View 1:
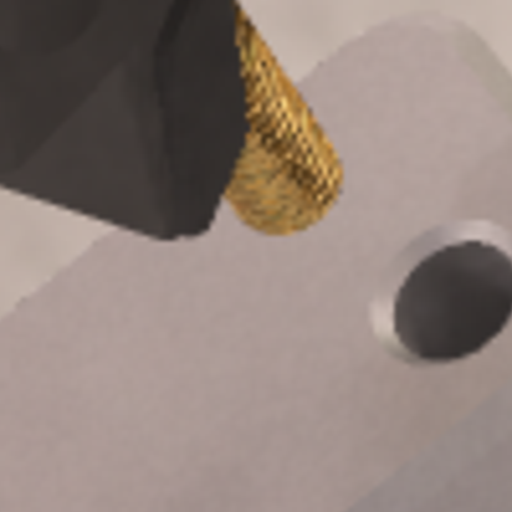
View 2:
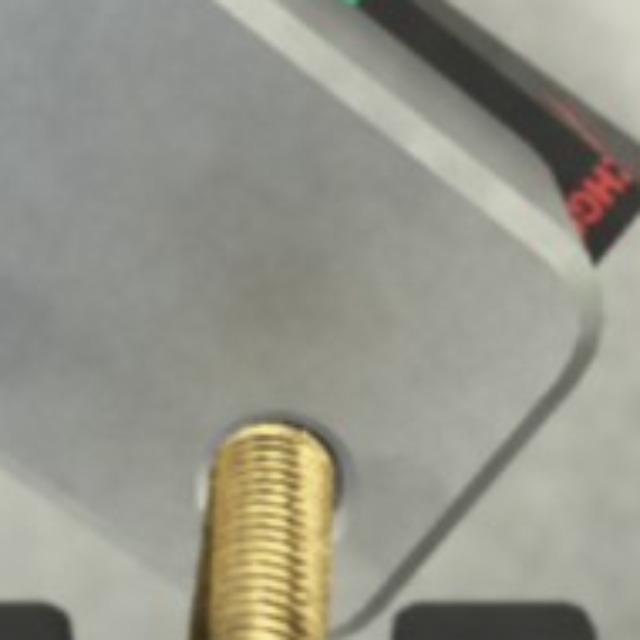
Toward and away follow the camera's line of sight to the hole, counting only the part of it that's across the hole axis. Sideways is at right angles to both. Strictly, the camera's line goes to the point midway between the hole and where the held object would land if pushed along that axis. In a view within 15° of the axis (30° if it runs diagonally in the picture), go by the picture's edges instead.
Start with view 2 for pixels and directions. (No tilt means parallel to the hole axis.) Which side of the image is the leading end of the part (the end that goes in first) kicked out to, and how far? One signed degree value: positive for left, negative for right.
-2°
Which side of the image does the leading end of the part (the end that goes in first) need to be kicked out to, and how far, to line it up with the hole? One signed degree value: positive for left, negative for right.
2°
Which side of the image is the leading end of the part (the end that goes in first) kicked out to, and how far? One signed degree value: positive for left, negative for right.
-2°
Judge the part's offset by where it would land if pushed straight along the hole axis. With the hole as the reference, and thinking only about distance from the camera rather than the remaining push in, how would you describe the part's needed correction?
Further from the camera
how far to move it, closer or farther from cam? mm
farther, 6.0 mm
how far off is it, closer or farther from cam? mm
closer, 6.0 mm
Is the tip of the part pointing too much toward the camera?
Yes
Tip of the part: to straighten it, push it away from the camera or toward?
Away
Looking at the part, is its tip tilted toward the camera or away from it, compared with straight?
toward
